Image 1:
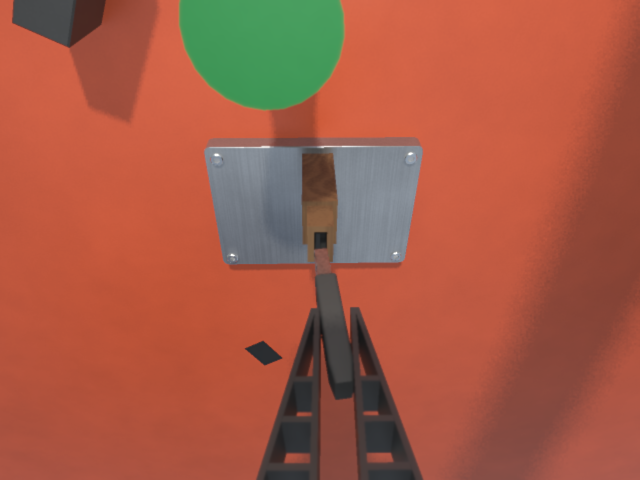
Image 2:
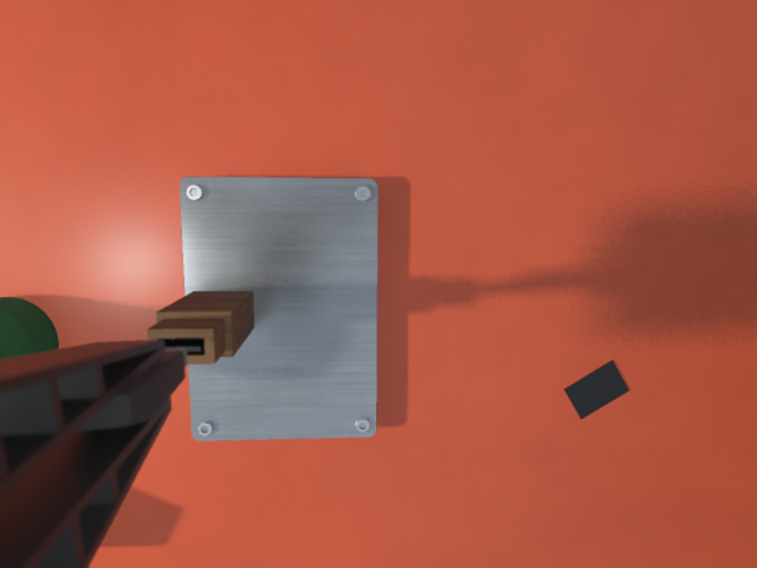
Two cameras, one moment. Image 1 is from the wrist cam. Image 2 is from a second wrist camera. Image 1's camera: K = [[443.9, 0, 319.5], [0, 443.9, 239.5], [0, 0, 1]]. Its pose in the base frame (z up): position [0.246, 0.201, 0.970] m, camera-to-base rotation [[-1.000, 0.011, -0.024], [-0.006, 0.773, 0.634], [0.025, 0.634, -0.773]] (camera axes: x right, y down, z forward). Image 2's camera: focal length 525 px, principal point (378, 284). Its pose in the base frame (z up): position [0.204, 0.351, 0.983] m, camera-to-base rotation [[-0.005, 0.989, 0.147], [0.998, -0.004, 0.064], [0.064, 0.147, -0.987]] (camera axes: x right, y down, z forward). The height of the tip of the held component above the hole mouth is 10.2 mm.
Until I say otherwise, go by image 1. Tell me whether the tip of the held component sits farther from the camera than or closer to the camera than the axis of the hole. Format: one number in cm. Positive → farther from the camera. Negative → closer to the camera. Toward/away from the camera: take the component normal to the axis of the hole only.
-0.2
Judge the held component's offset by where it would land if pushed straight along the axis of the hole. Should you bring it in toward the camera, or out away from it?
Out away from it
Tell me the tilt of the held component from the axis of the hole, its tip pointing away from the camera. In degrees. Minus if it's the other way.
-7
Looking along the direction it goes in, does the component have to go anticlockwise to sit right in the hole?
No
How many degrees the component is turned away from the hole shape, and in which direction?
2° counterclockwise
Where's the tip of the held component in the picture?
(320, 259)
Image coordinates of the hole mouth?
(320, 244)
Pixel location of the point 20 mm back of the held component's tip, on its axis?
(329, 306)
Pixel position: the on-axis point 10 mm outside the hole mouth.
(321, 263)
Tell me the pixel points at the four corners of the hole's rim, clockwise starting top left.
(313, 231), (327, 231), (326, 257), (314, 257)
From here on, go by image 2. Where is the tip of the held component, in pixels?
(161, 358)
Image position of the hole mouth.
(181, 346)
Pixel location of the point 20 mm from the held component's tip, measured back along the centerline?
(140, 375)
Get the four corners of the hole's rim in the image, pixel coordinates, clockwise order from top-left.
(157, 338), (204, 337), (205, 355), (158, 356)
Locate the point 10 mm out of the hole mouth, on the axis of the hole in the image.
(168, 357)
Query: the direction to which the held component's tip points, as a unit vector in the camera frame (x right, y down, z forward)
[-0.19, -0.04, 0.98]
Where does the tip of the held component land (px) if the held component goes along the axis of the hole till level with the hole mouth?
(174, 347)
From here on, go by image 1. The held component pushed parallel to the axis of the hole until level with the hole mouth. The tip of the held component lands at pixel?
(320, 241)
